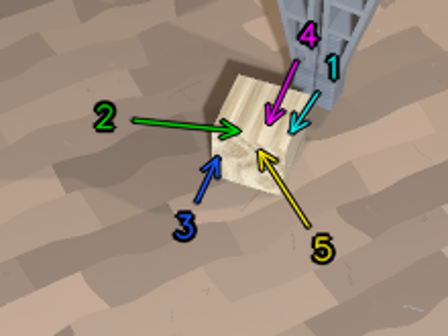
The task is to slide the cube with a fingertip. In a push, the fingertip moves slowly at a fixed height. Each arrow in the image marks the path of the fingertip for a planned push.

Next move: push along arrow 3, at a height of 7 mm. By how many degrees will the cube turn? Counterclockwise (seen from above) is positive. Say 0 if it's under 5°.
-13
